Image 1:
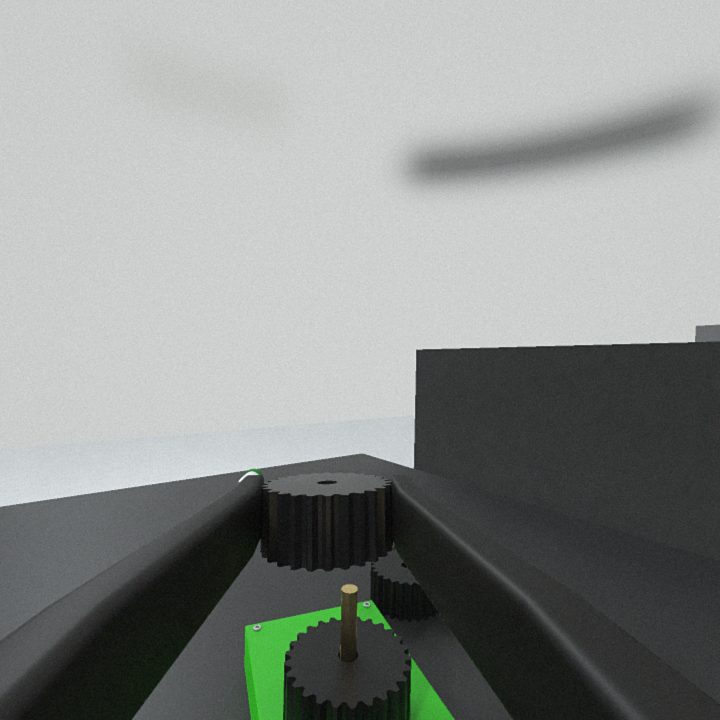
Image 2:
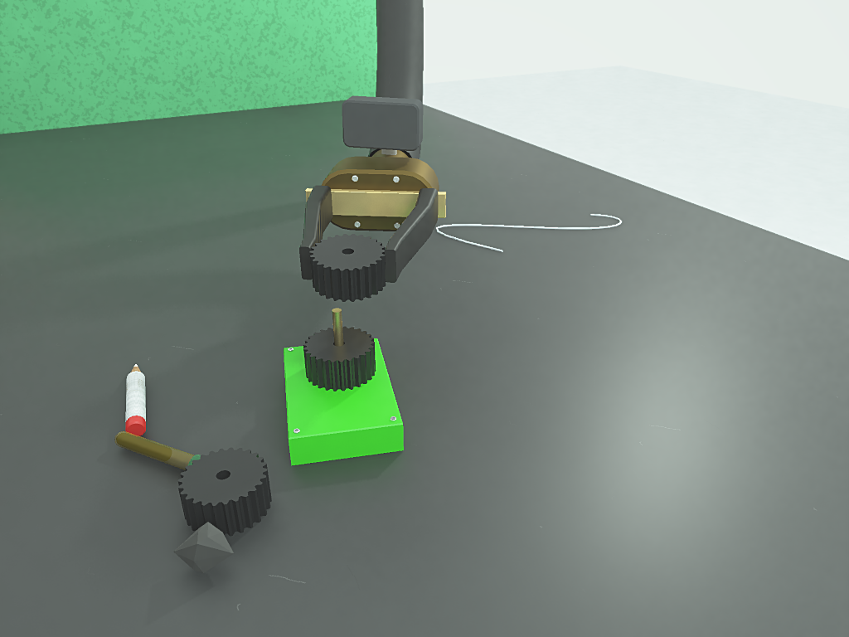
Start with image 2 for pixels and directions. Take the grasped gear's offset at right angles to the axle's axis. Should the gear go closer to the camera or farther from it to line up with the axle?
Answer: Closer
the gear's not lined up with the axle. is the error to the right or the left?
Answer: to the right
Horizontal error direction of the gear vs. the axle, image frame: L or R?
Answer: R
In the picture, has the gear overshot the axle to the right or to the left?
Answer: It has overshot to the right.
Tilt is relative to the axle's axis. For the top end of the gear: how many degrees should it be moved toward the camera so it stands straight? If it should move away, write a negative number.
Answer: -7°
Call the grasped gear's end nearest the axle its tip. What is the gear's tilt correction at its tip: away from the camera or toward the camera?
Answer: The tip needs 7° toward the camera.
